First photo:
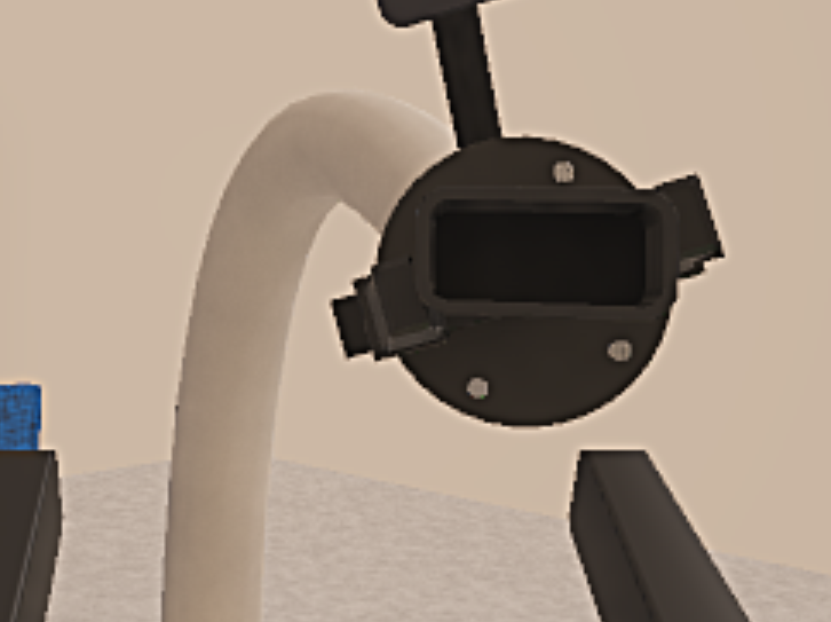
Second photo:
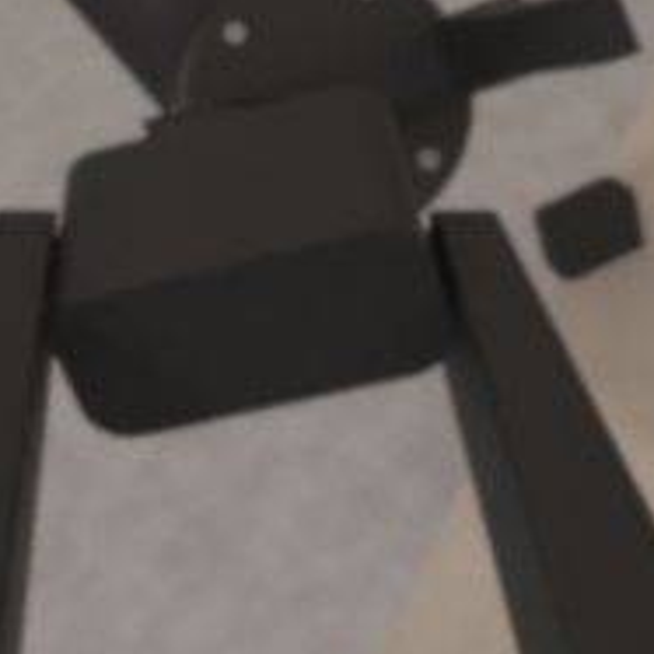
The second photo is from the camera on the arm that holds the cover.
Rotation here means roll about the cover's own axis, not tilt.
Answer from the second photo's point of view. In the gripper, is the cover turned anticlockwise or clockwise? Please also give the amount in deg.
Anticlockwise, 18 degrees

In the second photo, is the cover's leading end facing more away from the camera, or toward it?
Away

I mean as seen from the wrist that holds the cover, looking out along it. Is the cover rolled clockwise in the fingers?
No

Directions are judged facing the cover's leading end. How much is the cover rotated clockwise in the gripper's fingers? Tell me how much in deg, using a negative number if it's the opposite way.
18
